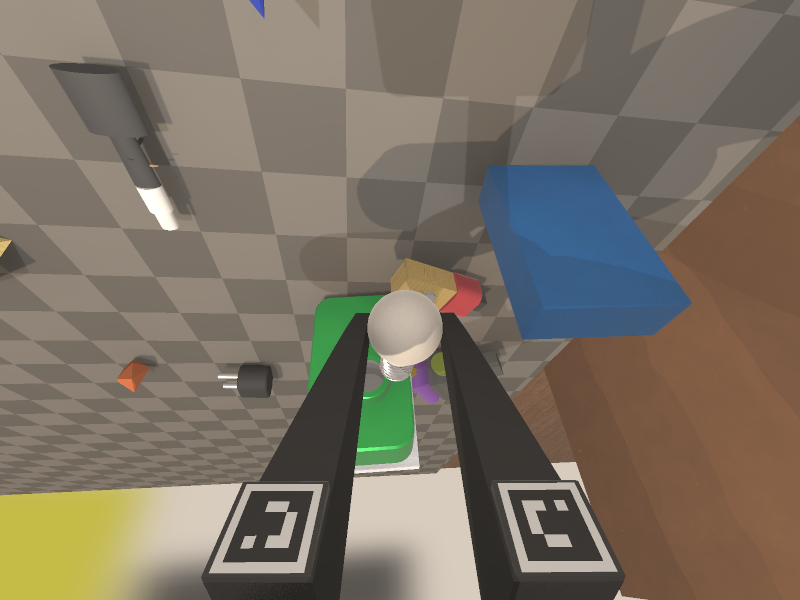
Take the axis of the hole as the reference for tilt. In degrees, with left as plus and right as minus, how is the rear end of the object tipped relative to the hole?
-7°

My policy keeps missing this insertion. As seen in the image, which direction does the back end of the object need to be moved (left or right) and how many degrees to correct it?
Left, 7 degrees

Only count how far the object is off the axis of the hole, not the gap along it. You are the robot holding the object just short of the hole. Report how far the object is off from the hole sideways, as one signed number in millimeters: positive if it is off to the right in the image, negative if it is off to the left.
+15.1 mm

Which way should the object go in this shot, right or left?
It should go left.

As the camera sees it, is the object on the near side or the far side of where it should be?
the far side

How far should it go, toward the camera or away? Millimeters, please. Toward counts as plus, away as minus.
+1.9 mm

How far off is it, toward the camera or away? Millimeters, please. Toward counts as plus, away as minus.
-1.9 mm
